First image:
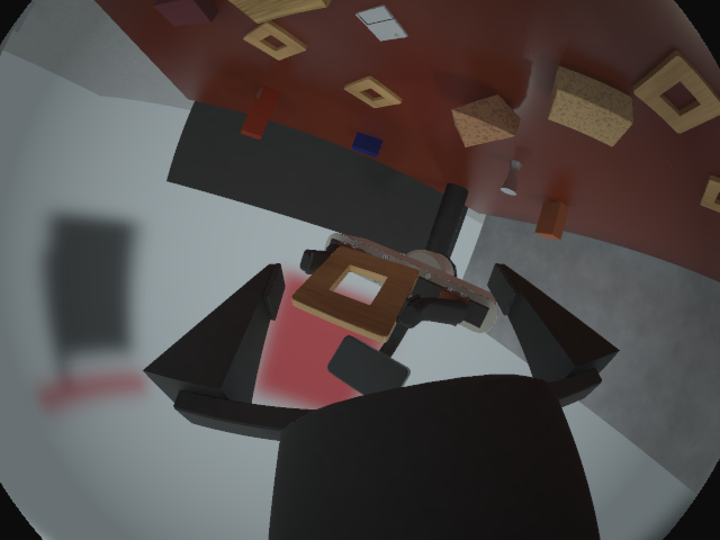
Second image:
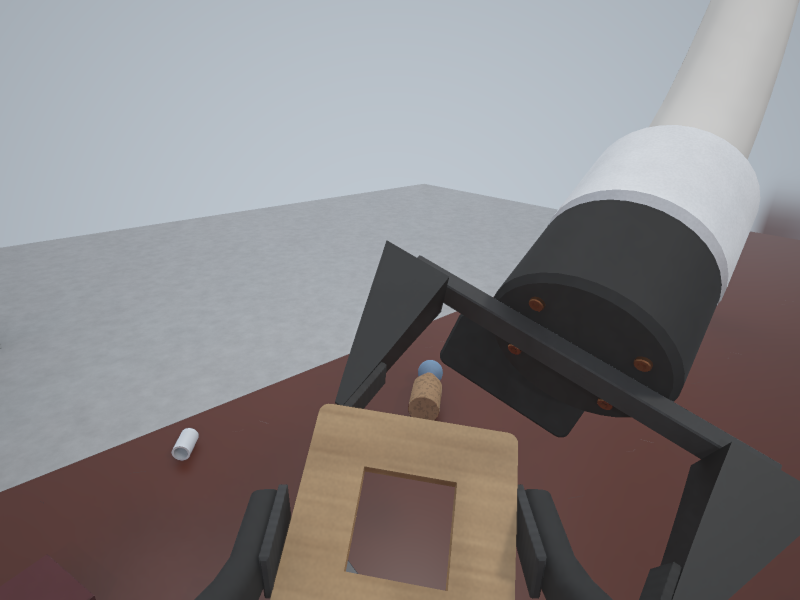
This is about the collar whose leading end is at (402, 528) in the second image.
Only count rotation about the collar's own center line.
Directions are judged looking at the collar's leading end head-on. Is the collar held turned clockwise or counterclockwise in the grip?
Counterclockwise

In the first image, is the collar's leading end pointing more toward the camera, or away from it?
Toward

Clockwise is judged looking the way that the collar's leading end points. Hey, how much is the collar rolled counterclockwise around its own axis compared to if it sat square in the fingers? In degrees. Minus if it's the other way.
-9
